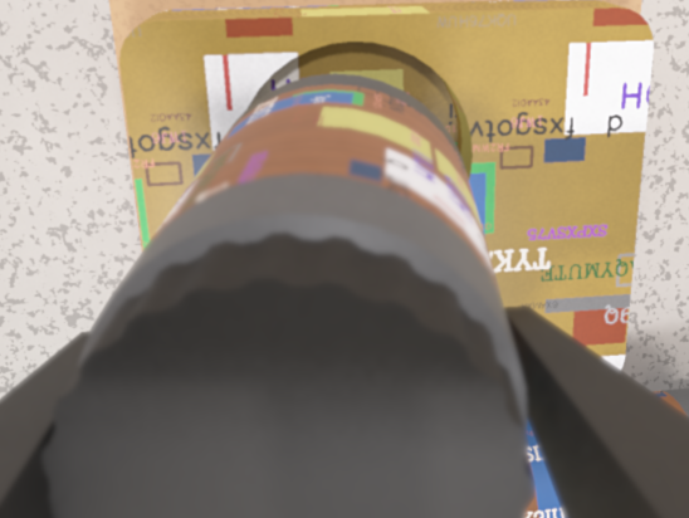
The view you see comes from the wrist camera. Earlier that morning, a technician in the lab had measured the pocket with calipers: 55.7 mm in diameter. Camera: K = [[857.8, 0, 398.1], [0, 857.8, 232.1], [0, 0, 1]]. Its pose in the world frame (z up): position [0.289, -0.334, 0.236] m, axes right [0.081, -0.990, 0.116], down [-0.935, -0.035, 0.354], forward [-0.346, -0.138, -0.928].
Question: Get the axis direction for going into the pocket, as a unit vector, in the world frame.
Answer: [0.00, 0.00, -1.00]

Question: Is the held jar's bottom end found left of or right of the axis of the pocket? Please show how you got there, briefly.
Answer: Leading end at (340, 199), pocket at (356, 161)
Gap along the axis ≈ 22.6 mm
Pushed straight in, it lands at (335, 169)
Its miss has a component of 21.9 px left
Scale that way ≈ 4.25 px/mm
Offset = 21.9 / 4.25 = 5.2 mm
So: left

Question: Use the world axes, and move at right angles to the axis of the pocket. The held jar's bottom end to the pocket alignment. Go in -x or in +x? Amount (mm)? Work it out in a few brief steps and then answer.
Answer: Move right ≈ 5.2 mm, along [0.26, -0.97, 0.00]
Move away from the camera ≈ -0.9 mm, along [-0.97, -0.26, 0.00]
x: 5.2 × 0.26 + -0.9 × -0.97 = 2.2 mm
So: 2.2 mm +x

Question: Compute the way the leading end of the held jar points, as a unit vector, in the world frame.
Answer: [0.01, -0.11, -0.99]

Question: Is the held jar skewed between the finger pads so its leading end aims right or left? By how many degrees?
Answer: 6 deg right
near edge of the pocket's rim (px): (332, 43)
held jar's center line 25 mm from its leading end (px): (333, 244)
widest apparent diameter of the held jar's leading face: 237 px
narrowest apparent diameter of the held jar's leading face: 222 px
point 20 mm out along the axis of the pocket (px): (362, 187)
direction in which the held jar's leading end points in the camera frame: [-0.01, -0.36, 0.93]
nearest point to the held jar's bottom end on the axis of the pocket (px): (363, 190)
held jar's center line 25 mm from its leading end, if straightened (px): (347, 243)
